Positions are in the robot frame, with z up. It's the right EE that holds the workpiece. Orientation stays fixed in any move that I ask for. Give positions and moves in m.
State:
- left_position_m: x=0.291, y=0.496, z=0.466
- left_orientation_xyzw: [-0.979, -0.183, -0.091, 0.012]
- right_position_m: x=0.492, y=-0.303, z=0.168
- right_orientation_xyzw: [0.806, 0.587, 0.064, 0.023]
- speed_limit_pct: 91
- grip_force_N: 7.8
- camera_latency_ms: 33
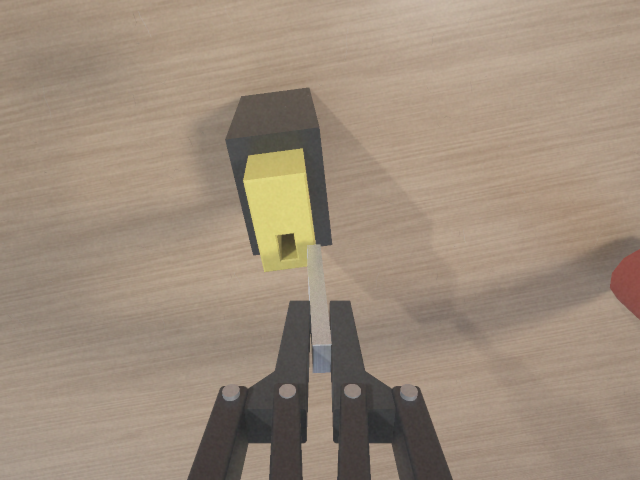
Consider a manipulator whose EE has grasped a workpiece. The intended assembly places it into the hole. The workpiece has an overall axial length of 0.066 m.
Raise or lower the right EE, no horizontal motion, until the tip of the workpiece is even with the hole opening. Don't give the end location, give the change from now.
x=0.000, y=0.000, z=-0.005

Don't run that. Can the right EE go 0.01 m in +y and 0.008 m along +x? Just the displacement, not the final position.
x=0.008, y=0.010, z=0.000
